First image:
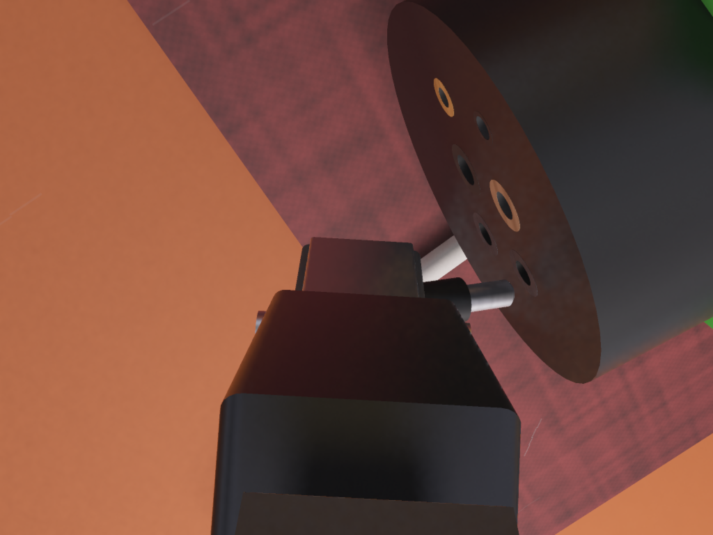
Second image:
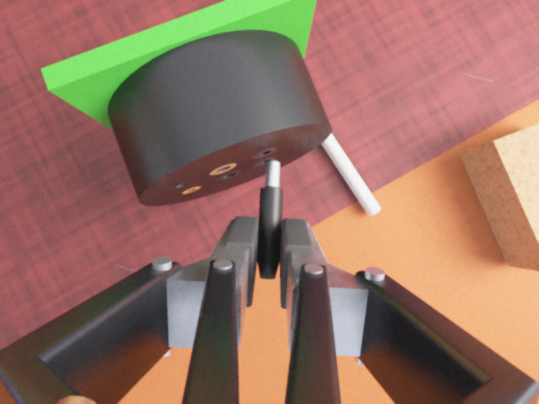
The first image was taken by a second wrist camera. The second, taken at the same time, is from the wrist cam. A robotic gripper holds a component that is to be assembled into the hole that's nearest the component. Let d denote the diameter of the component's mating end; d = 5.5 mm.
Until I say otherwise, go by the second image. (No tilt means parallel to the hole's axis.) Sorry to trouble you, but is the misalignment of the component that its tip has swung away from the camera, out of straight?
Yes
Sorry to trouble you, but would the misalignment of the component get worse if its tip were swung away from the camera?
Yes
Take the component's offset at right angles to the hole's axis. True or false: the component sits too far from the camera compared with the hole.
False
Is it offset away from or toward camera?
Toward
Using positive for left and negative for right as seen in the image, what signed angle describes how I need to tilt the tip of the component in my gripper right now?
23.9°
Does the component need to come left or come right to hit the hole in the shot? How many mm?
Left, 2.1 mm
